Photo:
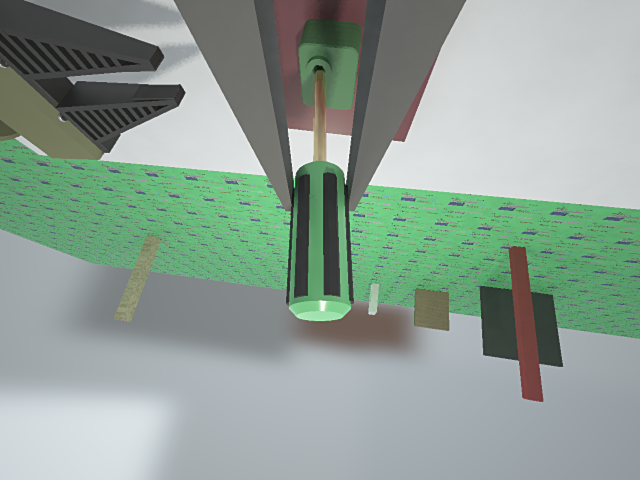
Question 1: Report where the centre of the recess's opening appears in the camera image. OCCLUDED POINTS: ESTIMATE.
(318, 70)
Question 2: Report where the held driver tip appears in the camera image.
(319, 74)
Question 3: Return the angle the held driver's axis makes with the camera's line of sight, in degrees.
34°
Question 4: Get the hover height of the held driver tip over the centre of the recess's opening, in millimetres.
6.9 mm
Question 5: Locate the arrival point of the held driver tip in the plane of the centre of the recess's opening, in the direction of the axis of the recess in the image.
(321, 66)
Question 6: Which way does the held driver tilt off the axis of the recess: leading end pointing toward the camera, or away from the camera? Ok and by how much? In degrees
away, 6°
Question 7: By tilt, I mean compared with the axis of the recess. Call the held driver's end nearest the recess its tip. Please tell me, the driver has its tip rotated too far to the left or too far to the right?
Too far to the left.
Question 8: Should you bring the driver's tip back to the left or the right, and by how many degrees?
The right, 7°
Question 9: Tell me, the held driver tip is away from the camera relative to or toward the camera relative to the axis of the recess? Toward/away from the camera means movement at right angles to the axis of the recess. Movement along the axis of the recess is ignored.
toward
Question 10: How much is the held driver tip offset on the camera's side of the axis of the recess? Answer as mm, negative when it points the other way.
3.2
